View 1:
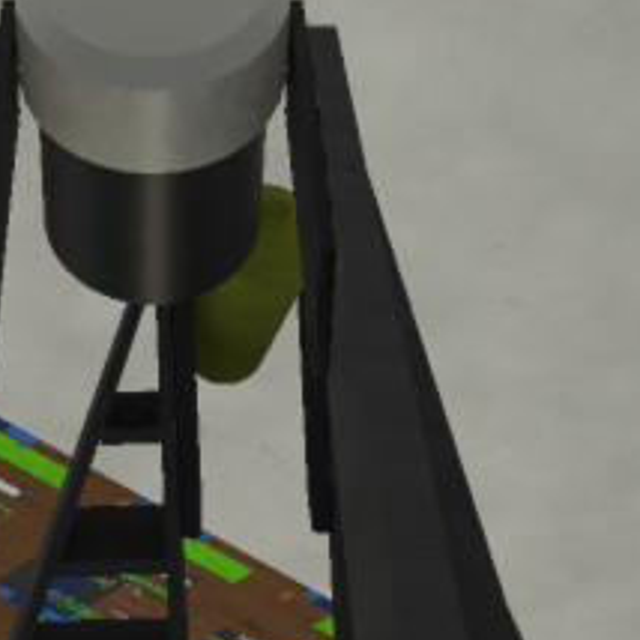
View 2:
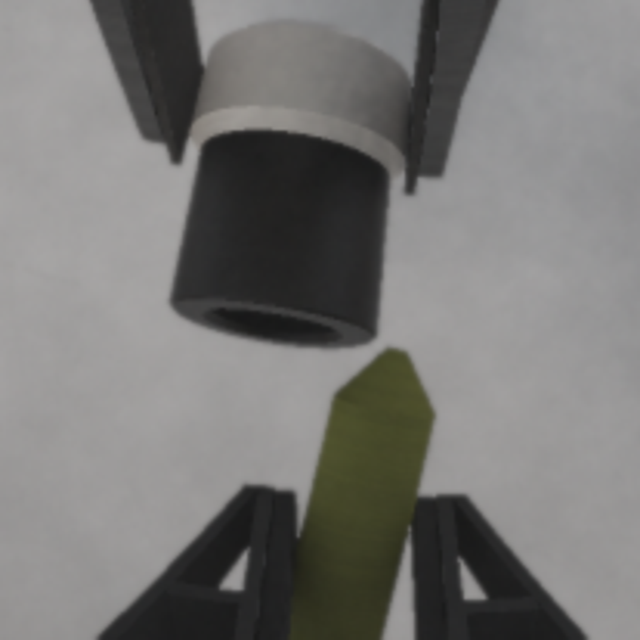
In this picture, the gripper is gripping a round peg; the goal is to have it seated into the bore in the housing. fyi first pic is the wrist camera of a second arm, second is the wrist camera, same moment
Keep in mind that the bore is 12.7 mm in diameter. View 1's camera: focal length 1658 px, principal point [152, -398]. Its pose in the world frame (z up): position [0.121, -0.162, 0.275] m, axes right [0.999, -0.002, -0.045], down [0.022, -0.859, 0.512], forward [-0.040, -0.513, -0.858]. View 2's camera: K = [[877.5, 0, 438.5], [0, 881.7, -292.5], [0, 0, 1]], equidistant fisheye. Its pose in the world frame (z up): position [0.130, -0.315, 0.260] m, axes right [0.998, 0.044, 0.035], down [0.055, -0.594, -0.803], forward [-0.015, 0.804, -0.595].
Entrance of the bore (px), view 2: [272, 327]
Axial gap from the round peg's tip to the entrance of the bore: 0.8 mm
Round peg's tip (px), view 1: [281, 210]
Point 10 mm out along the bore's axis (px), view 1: [152, 277]
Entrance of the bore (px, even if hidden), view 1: [152, 211]
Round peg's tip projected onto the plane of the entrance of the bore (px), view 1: [281, 205]
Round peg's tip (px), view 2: [397, 349]
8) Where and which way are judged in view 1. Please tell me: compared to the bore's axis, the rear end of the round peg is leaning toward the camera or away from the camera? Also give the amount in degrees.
Away, 15.9°
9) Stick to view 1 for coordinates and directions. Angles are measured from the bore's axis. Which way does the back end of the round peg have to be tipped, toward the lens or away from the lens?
Toward the lens
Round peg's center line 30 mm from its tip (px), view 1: [231, 316]
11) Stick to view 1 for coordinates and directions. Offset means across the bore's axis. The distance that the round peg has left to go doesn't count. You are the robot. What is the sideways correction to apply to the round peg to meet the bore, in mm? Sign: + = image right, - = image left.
-12.5 mm
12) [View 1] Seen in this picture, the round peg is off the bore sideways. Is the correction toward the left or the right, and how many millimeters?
Toward the left, 12.5 mm
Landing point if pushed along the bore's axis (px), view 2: [397, 342]
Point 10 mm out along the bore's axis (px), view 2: [259, 418]
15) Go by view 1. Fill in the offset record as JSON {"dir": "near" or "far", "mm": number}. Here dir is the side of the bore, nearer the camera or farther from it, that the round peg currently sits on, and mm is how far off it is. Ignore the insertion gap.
{"dir": "far", "mm": 1.5}
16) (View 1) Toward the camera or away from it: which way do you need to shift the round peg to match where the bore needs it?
Toward
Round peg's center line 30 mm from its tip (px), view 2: [337, 603]
